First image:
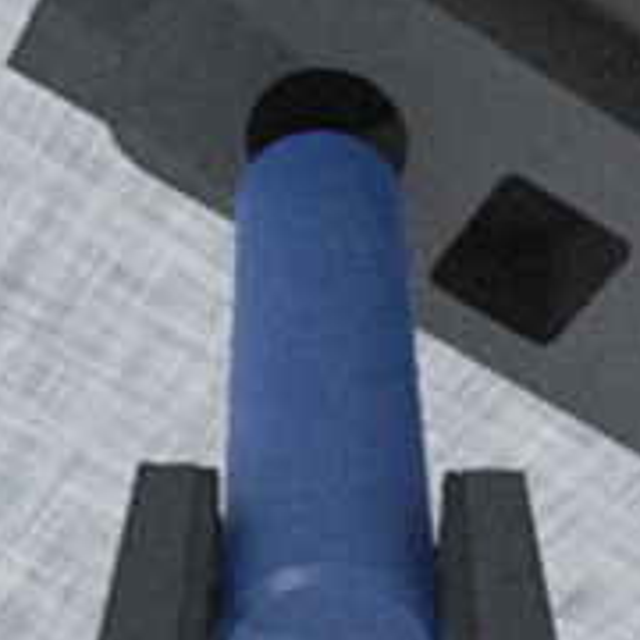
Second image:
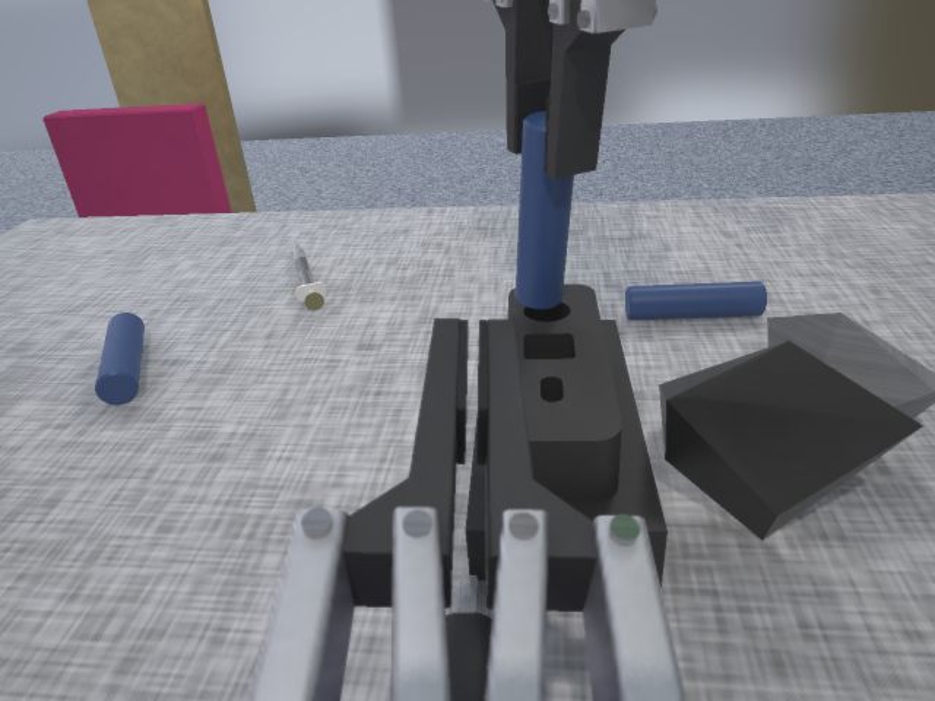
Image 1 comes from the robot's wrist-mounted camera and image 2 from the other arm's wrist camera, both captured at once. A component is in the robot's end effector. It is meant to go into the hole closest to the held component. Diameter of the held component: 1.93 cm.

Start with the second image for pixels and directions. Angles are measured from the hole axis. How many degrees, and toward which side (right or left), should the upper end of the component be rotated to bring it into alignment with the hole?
4° to the left
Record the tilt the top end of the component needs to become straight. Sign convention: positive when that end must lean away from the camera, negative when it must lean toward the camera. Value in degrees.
6°
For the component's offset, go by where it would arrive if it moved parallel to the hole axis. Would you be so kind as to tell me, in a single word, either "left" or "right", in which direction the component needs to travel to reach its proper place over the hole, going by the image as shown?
right
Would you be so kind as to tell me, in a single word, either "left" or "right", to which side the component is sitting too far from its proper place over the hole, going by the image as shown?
left
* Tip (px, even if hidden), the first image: (319, 201)
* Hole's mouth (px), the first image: (326, 143)
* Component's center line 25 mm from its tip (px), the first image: (322, 324)
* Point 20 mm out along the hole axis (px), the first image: (305, 233)
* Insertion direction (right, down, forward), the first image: [0.12, -0.66, 0.74]
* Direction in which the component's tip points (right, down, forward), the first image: [-0.01, -0.66, 0.75]
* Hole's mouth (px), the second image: (546, 310)
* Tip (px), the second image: (538, 298)
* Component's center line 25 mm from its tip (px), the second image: (542, 243)
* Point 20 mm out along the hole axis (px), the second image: (546, 266)
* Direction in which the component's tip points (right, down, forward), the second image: [0.00, 0.80, 0.60]
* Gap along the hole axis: 6.8 mm
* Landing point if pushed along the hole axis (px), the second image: (538, 313)
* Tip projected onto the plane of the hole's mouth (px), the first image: (326, 172)
